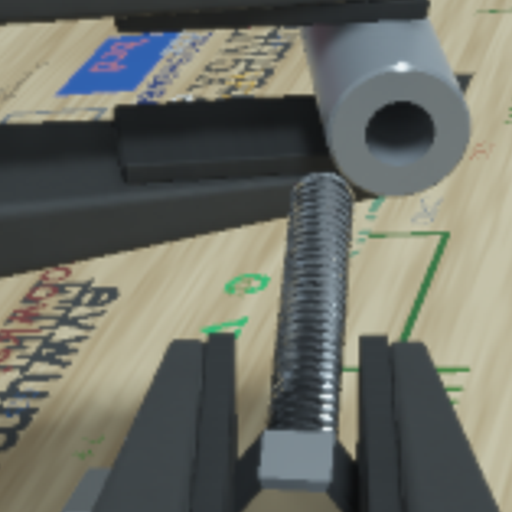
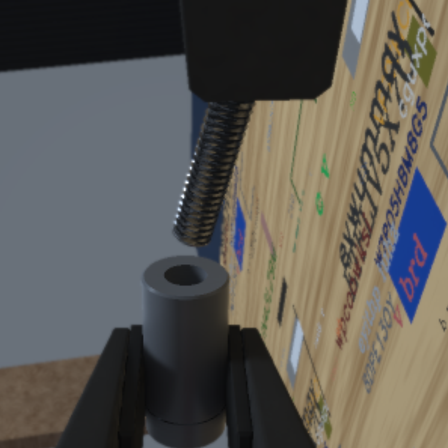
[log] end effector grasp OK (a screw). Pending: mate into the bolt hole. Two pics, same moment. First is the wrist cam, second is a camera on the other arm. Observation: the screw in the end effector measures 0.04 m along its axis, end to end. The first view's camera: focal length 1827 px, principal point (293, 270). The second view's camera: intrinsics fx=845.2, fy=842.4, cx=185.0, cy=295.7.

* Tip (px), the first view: (322, 195)
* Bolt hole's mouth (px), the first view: (400, 133)
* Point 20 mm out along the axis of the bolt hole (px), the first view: (431, 225)
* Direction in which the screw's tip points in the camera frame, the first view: [0.07, -0.67, 0.74]
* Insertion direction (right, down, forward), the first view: [-0.09, -0.47, 0.88]
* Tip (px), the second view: (191, 235)
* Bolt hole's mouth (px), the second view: (185, 274)
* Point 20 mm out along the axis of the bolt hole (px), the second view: (185, 157)
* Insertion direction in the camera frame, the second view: [0.00, 0.86, 0.51]
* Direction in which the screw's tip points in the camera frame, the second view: [-0.24, 0.75, 0.62]
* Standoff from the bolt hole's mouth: 11 mm
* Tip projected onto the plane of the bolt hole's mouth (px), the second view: (191, 303)
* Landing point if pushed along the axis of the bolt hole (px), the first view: (310, 144)

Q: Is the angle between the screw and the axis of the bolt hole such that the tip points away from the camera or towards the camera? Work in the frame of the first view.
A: Towards

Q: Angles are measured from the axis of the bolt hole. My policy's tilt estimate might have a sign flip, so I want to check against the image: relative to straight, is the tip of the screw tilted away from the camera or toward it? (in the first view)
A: The tip is tilted toward the camera.

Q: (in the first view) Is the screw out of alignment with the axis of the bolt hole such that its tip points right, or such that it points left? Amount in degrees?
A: Right, 12 degrees

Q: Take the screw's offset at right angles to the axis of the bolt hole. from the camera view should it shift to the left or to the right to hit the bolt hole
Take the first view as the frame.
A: to the right

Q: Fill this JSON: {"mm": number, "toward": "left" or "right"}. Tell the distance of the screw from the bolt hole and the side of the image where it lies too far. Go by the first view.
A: {"mm": 9, "toward": "left"}
